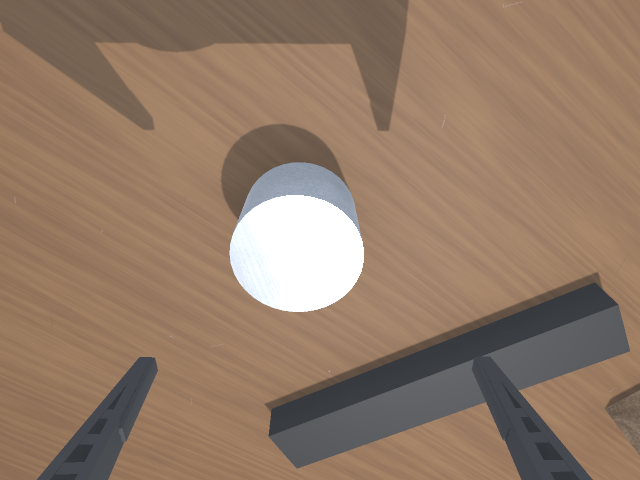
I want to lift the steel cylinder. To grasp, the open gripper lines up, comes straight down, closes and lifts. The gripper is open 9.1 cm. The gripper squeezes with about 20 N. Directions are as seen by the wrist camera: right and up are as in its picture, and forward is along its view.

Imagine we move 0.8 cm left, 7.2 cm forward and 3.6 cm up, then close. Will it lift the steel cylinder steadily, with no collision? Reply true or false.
true
